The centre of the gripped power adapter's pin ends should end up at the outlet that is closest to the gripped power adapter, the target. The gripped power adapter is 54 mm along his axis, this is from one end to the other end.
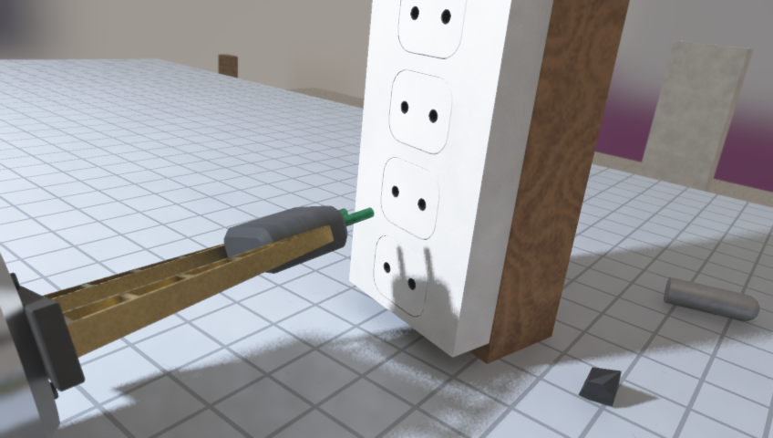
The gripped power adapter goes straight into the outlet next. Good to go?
No. Tilt the gripped power adapter's back end 8 degrees toward the top of the picture, pivoting on its leading end. Twist it 20 degrees clockwise, as seen from its back end. Move the gripped power adapter 2.9 mm toward the top of the picture and 2.1 mm nearer to the camera. Then guide it straight in.

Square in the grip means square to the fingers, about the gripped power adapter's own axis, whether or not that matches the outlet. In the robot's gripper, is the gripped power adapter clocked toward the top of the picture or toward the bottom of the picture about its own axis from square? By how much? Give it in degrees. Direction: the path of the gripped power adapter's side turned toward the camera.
Down, 2 degrees

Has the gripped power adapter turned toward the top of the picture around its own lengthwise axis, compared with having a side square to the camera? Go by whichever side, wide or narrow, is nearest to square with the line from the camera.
No

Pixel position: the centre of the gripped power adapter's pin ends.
[358, 212]

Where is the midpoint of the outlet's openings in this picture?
[408, 197]

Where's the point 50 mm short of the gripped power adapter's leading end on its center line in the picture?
[253, 248]

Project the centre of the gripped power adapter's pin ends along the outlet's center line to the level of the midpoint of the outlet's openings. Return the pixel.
[406, 204]
